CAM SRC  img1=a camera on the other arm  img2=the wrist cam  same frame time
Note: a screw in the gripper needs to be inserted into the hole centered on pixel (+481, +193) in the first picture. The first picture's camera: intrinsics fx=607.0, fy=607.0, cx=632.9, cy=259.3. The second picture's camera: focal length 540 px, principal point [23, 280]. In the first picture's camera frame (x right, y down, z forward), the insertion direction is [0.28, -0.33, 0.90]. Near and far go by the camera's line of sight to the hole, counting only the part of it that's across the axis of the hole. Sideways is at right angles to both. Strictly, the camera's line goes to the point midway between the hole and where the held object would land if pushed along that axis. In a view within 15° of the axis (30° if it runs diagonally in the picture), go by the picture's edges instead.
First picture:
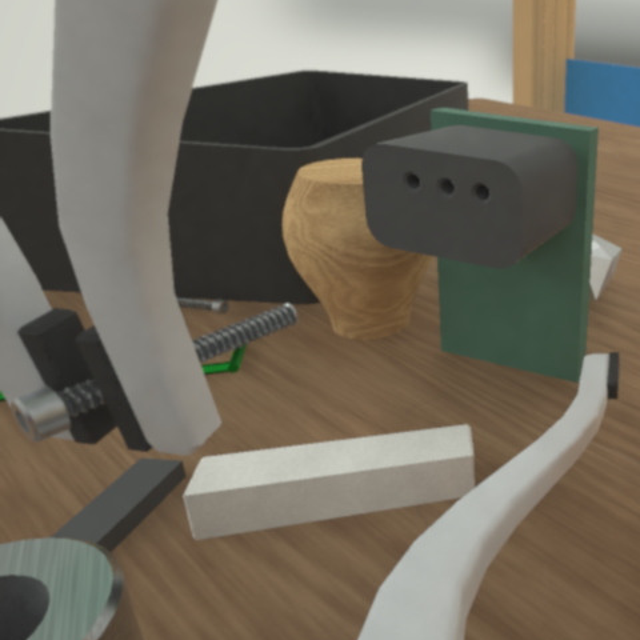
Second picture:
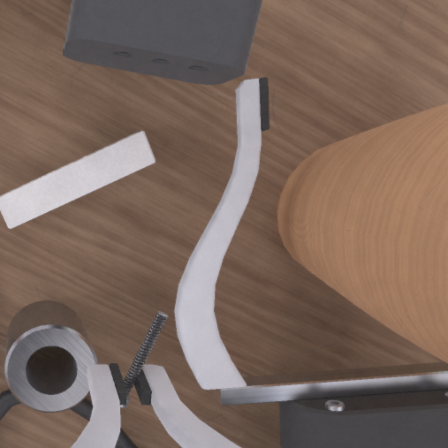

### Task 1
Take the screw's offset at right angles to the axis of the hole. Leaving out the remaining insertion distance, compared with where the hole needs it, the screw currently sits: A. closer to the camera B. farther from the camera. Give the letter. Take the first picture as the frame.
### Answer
A

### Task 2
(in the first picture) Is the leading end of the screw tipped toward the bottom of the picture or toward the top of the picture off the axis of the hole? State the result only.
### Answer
Down

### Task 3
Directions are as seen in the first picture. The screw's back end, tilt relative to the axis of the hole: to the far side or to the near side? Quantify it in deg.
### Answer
12° to the far side

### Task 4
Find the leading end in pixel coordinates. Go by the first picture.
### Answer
[291, 313]

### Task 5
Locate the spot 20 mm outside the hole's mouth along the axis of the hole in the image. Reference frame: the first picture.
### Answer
[425, 218]

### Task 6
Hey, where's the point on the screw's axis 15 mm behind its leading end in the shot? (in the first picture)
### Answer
[159, 366]

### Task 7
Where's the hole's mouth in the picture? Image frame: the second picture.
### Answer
[198, 68]

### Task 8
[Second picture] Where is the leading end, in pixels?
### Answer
[163, 313]

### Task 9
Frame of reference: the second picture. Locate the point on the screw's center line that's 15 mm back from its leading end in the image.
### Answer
[136, 365]

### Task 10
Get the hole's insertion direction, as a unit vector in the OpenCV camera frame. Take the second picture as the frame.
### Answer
[0.17, -0.96, -0.20]

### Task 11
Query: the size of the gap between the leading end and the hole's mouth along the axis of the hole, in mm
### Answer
56.8

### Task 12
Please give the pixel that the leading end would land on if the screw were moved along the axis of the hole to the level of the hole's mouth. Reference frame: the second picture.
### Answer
[219, 74]

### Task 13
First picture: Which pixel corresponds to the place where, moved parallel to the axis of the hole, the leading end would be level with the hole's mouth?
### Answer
[503, 203]

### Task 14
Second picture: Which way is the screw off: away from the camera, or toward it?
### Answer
away
